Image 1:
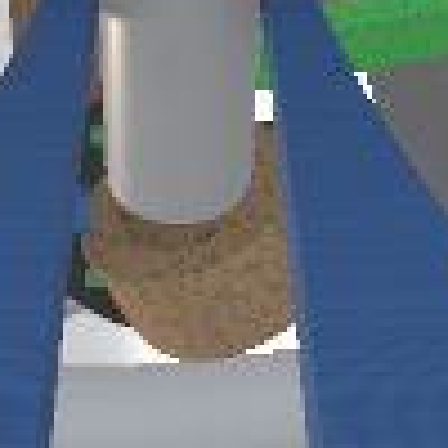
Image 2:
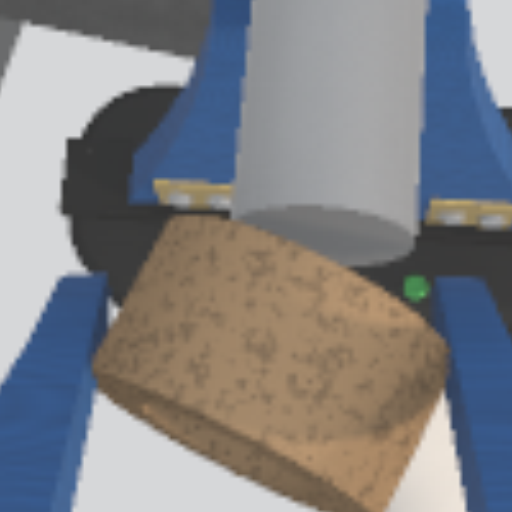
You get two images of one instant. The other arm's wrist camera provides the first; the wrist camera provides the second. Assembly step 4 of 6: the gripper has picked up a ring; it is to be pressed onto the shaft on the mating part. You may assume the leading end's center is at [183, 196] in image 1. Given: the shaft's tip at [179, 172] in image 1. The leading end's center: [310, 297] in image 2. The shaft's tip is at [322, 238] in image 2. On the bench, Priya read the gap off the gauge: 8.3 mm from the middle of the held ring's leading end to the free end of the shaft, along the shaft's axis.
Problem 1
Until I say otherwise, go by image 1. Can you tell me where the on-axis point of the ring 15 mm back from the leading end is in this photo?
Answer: [217, 255]

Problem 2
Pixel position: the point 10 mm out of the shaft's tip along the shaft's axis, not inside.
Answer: [179, 217]

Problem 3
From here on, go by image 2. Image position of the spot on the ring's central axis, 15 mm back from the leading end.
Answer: [250, 413]

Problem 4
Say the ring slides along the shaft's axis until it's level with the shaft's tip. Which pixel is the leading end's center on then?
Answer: [315, 228]

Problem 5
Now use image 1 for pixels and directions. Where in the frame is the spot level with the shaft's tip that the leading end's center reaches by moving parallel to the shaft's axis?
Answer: [184, 157]

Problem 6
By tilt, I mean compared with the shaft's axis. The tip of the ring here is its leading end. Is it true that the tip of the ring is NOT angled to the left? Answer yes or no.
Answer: no

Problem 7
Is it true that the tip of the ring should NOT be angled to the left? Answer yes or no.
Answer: yes

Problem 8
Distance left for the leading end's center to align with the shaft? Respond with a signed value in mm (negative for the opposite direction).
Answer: 0.7

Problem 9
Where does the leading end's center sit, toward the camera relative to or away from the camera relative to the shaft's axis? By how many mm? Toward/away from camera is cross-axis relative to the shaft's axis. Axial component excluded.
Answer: away, 3.2 mm

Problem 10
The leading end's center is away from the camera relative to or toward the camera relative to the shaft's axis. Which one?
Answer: away
